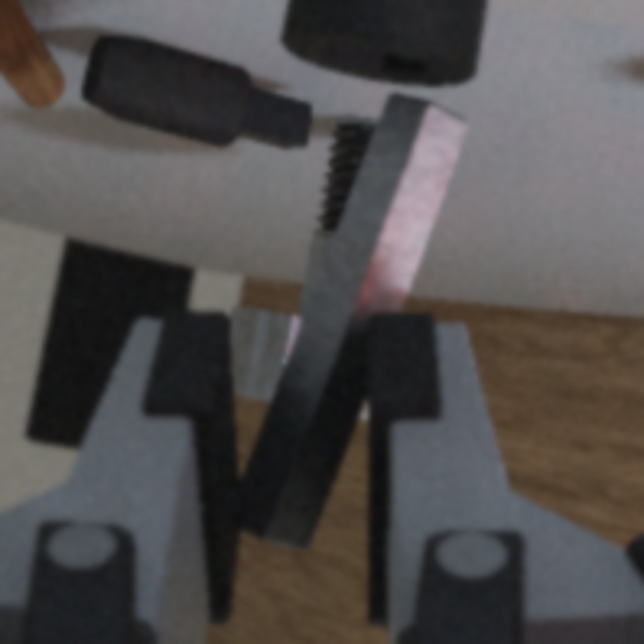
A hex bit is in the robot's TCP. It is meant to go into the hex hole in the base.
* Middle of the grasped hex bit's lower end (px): (429, 108)
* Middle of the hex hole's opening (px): (377, 62)
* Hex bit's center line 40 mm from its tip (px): (278, 505)
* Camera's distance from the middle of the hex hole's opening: 11.9 cm
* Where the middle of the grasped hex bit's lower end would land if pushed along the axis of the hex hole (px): (432, 89)
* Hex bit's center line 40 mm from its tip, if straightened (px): (355, 526)

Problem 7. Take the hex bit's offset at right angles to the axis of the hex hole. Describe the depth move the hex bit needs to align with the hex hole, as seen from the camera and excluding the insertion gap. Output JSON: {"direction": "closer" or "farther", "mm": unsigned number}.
{"direction": "closer", "mm": 7.8}

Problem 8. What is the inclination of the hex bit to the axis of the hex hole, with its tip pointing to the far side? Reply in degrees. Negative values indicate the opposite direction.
-0.3

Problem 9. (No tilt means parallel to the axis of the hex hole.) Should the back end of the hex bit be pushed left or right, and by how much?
Right, 10.4°

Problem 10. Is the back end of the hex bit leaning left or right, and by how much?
Left, 10.4°
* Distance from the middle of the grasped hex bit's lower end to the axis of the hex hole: 9.6 mm
